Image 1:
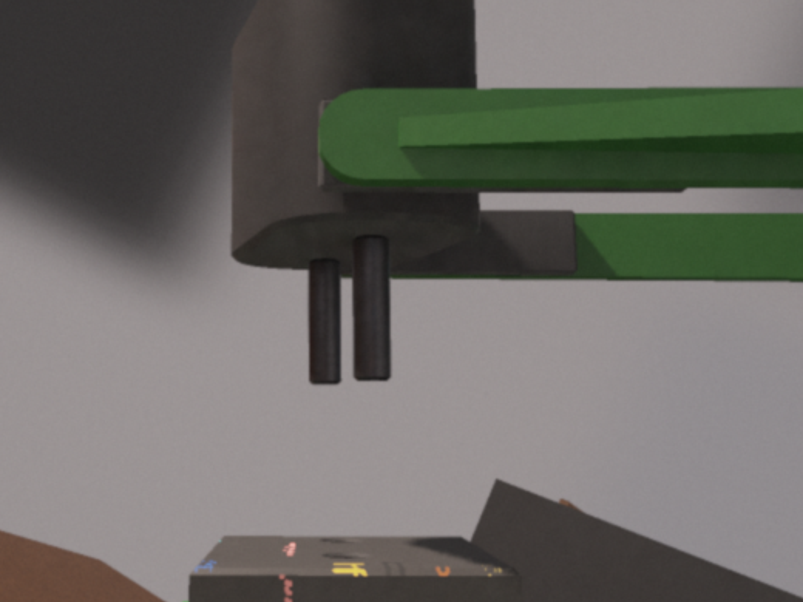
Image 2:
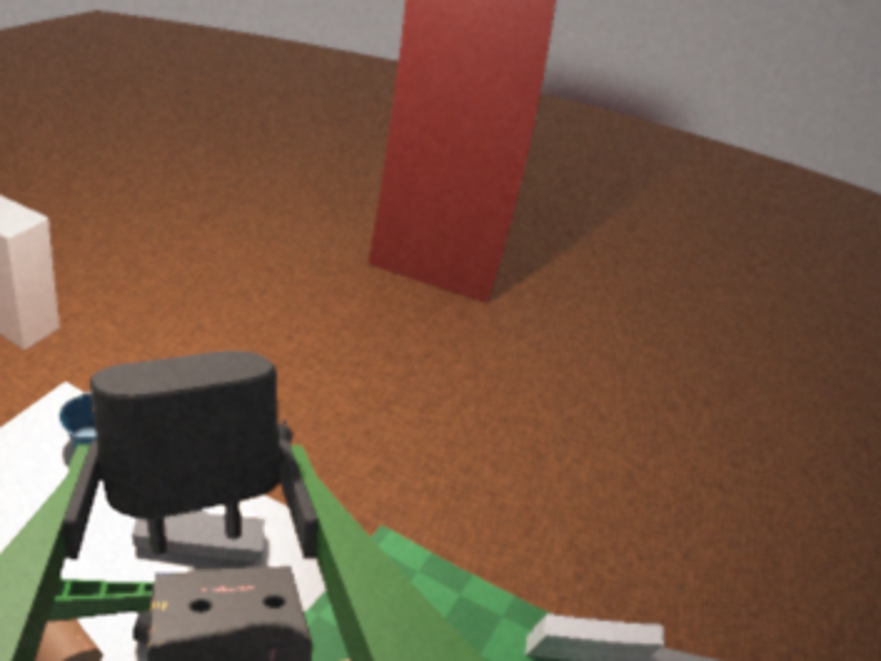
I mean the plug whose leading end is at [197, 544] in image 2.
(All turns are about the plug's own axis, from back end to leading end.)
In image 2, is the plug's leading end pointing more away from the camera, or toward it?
away
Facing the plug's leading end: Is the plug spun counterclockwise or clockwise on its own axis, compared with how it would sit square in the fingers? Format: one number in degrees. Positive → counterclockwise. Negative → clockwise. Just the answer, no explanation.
-15.4
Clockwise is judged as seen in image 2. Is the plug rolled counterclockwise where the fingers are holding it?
yes
